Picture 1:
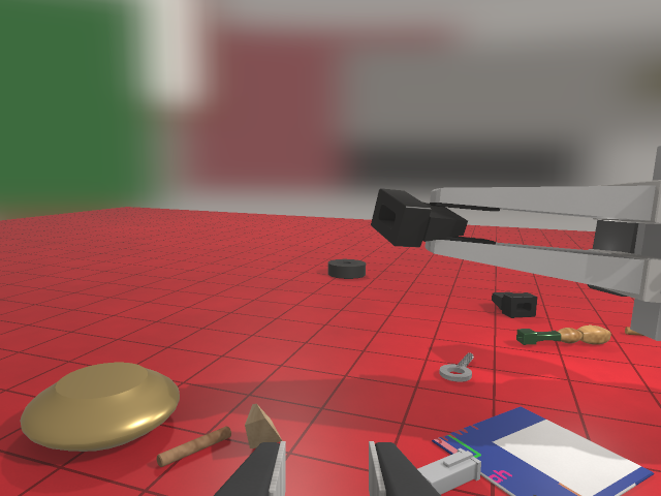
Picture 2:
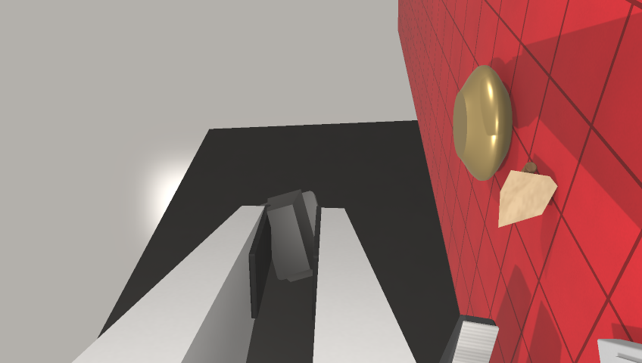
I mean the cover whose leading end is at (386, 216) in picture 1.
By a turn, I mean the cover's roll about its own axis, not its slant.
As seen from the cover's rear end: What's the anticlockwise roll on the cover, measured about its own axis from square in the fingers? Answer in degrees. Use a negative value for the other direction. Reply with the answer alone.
17.2

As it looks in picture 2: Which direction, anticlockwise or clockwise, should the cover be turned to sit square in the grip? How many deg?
17.2° clockwise

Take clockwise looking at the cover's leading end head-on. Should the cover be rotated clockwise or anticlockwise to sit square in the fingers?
Anticlockwise
